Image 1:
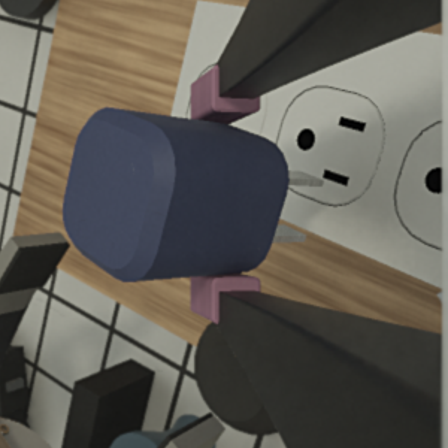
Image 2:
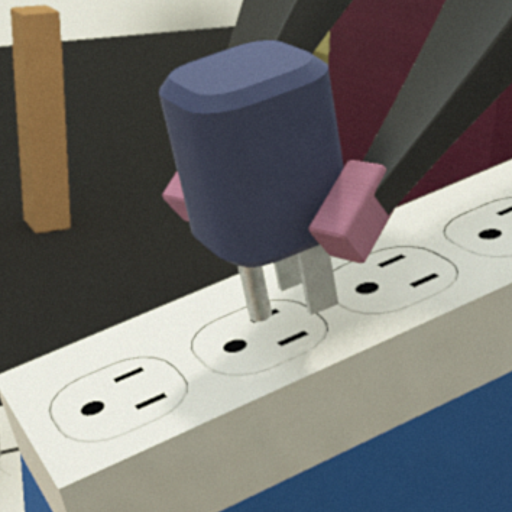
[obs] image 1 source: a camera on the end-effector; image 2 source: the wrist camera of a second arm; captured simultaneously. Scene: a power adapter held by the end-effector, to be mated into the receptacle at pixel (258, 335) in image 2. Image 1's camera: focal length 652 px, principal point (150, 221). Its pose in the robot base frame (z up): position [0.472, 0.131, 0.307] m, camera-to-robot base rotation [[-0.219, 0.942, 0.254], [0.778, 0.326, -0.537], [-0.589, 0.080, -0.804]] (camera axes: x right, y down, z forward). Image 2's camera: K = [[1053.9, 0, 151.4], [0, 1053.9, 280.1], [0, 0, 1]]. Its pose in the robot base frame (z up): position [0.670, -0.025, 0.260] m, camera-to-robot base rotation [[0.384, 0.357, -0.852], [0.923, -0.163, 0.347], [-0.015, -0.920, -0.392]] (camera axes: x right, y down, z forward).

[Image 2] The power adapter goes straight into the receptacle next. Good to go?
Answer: Not yet. Shift the power adapter 7 mm to the left and 11 mm away from the viewer. Then slide it straight in.
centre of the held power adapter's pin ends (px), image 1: (286, 198)
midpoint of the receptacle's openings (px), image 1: (325, 145)
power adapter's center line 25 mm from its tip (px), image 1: (210, 196)
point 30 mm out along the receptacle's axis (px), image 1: (242, 134)
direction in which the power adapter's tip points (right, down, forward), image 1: [0.75, 0.00, 0.66]
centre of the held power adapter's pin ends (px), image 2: (286, 306)
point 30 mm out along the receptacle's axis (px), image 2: (232, 214)
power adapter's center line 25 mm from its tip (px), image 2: (264, 197)
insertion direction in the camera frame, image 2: [0.22, 0.86, 0.46]
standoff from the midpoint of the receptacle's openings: 12 mm
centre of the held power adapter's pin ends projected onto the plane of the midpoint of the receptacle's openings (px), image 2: (295, 355)
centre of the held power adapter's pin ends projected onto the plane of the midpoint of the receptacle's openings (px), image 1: (317, 199)

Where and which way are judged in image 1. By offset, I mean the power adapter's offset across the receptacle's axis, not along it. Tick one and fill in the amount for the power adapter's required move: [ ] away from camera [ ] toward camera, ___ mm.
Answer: Toward camera, 1 mm
